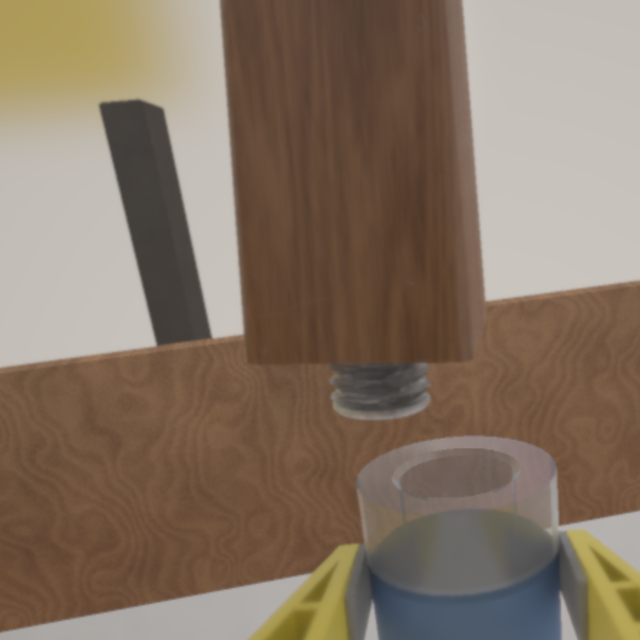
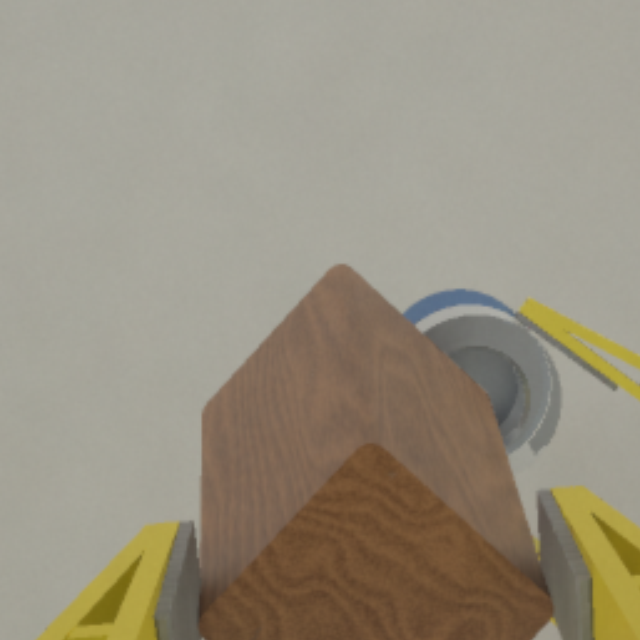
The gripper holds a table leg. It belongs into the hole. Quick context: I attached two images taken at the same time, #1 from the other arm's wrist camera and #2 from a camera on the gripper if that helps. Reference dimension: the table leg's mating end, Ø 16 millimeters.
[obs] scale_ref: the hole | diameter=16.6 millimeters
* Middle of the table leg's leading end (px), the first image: (381, 405)
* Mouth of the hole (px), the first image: (456, 471)
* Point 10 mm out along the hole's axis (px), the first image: (450, 404)
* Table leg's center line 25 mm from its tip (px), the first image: (369, 241)
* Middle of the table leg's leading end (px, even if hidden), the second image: (345, 397)
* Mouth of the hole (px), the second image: (475, 401)
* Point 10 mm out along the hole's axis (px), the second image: (481, 413)
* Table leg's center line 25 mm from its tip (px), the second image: (349, 424)
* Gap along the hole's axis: 0.49 cm
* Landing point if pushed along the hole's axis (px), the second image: (345, 391)
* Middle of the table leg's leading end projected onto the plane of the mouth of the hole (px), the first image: (385, 434)

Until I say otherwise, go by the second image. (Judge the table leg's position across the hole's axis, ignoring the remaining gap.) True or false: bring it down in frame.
True

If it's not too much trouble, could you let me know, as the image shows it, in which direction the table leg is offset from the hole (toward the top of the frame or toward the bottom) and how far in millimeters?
Toward the top of the frame, 1.8 mm

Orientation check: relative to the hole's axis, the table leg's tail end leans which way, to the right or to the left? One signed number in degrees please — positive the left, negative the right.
-1

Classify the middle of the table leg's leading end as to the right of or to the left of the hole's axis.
Left

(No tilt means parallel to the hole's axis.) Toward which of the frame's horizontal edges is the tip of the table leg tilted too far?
Toward the bottom edge

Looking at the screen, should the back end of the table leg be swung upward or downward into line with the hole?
downward
